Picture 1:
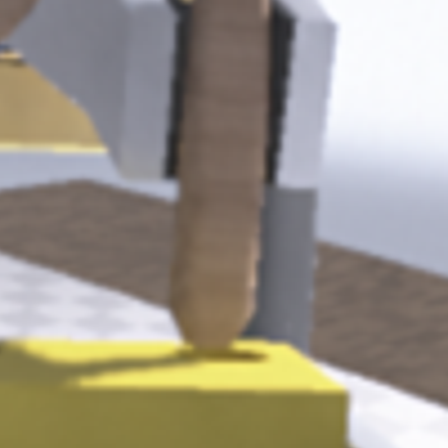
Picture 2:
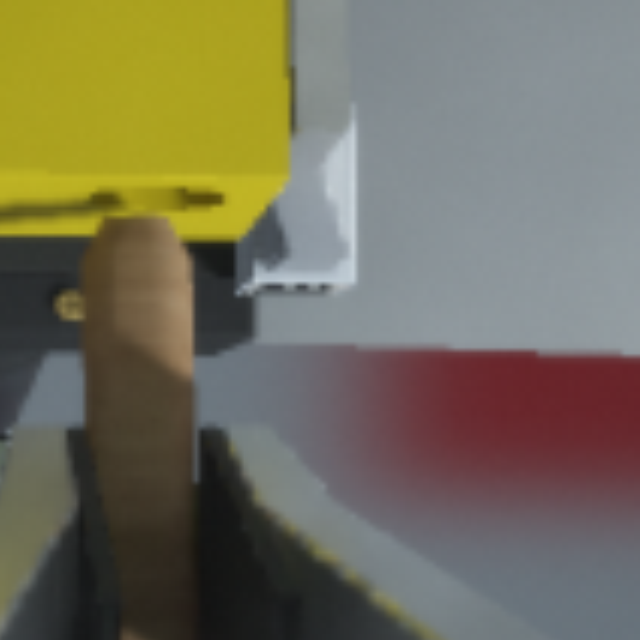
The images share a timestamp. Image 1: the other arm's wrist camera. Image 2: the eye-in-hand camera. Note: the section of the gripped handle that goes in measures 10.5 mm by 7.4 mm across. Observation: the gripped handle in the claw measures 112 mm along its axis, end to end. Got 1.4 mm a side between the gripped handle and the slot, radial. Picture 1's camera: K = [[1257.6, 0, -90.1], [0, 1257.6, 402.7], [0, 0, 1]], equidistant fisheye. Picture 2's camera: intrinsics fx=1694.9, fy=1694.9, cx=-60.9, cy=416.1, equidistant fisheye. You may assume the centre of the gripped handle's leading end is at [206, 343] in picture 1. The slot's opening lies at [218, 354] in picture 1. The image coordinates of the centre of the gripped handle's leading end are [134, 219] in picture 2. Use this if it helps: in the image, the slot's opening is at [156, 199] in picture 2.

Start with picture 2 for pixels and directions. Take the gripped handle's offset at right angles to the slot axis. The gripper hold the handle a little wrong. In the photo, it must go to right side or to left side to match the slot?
Right side
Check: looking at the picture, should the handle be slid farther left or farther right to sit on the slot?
Farther right
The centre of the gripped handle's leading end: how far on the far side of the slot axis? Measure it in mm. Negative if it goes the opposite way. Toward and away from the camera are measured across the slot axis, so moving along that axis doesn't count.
1.5
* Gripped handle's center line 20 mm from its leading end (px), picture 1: [220, 180]
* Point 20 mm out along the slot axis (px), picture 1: [226, 193]
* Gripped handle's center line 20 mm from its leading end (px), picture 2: [140, 431]
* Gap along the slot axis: 1.6 mm
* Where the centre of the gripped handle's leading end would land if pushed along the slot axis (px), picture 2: [134, 202]
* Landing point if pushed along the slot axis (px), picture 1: [206, 356]
